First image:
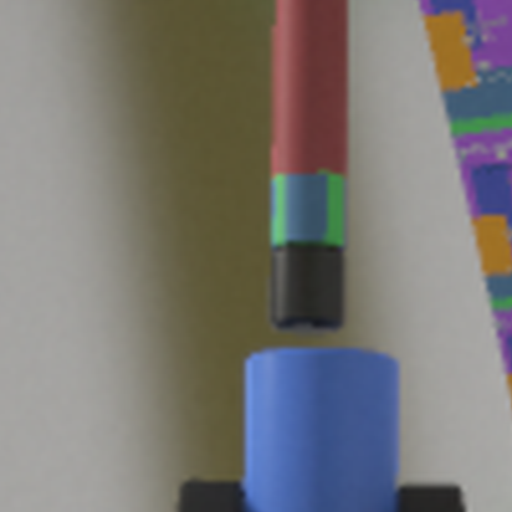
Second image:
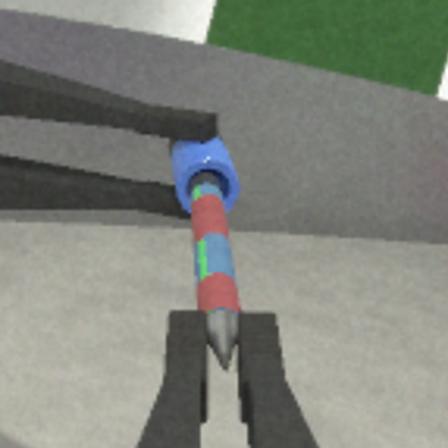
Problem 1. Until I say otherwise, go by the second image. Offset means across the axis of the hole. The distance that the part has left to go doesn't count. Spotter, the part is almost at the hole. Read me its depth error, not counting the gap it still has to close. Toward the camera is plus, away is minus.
+2.6 mm

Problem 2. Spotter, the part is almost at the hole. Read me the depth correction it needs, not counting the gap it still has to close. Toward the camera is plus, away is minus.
-2.6 mm

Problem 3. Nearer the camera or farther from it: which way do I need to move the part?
Farther from it.

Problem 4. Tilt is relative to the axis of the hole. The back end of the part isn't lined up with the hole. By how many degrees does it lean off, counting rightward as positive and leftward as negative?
-3.0°
